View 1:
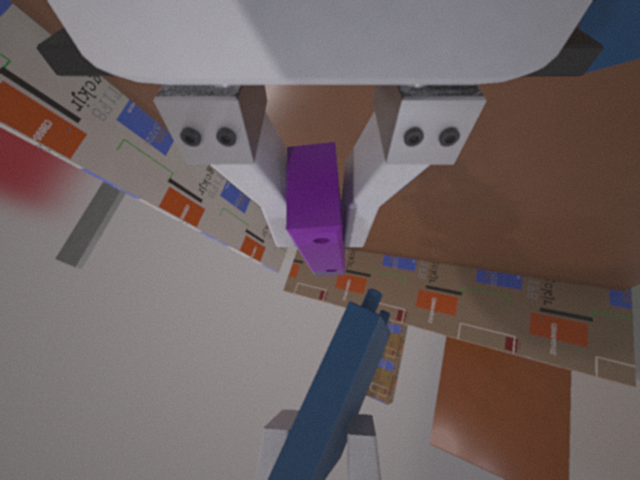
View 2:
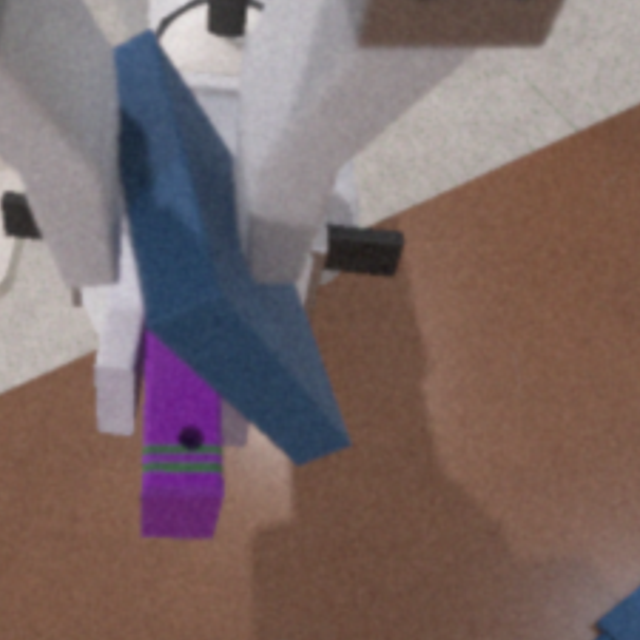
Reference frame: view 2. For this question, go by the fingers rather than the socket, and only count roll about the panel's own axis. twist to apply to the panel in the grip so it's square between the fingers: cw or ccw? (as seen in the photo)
cw

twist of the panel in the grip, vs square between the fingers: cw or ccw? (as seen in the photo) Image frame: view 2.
ccw

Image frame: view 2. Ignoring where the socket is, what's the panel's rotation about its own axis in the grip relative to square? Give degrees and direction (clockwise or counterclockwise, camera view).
11° counterclockwise

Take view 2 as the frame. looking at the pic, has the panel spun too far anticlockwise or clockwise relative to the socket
anticlockwise

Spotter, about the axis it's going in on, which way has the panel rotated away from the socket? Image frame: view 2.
Counterclockwise

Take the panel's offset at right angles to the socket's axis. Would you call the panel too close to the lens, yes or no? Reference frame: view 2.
Yes

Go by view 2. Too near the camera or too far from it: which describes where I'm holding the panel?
Too near the camera.

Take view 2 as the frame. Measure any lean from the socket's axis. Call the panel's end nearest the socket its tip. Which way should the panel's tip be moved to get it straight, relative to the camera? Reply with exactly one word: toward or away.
toward

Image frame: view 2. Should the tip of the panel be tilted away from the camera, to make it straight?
No

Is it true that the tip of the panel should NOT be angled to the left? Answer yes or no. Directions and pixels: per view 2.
no

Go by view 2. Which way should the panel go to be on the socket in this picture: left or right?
left

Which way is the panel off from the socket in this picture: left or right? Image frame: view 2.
right

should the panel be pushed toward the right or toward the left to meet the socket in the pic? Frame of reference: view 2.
toward the left
